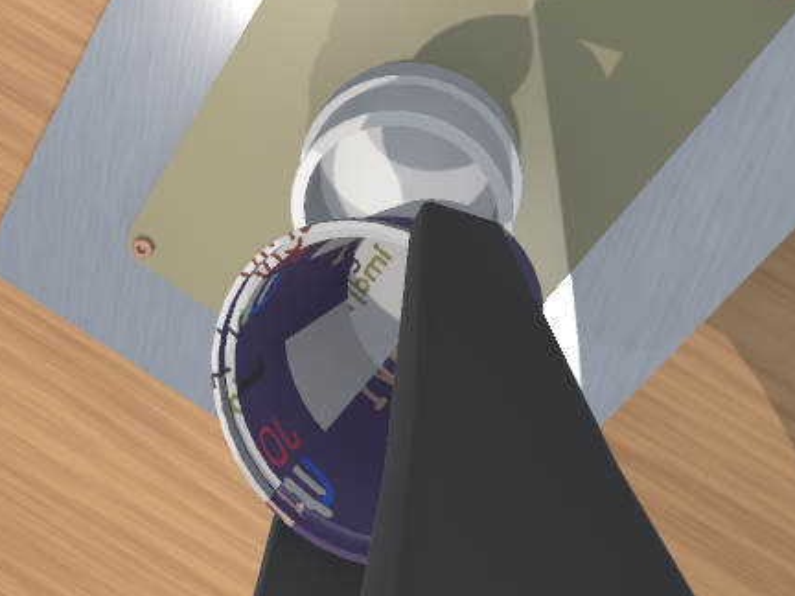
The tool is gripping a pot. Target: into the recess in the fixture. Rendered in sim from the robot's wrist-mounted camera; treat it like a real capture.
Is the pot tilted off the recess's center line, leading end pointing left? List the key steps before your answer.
Leading end at (439, 301)
30 mm back along its center line: (384, 364)
If it were straight, that would be at (424, 424)
The difference has a component of 49.7 px left
At about 7.23 px/mm, that's 49.7 / 7.23 = 6.9 mm
Its back end leans asin(6.9 / 30) = 13° that way, so its leading end points right
Final answer: No

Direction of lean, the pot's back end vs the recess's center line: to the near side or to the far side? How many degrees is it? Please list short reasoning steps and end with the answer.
Leading end at (439, 301)
30 mm back along its center line: (384, 364)
If it were straight, that would be at (424, 424)
The difference has a component of 40.5 px to the near side
At about 5.86 px/mm, that's 40.5 / 5.86 = 6.9 mm
Its back end leans asin(6.9 / 30) = 13° that way, so its leading end points to the far side
Final answer: 13° to the near side

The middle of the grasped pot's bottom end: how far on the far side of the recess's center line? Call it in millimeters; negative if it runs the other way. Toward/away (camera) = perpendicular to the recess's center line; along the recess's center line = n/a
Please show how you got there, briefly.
Leading end at (439, 301), recess at (398, 216)
Gap along the axis ≈ 21.2 mm
Pushed straight in, it lands at (446, 240)
Its miss has a component of 13.2 px to the far side
Scale that way ≈ 4.4 px/mm
Offset = 13.2 / 4.4 = 3.0 mm
Final answer: +3.0
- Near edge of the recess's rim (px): (414, 127)
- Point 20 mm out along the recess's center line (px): (385, 269)
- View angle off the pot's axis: 23°
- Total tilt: 19°
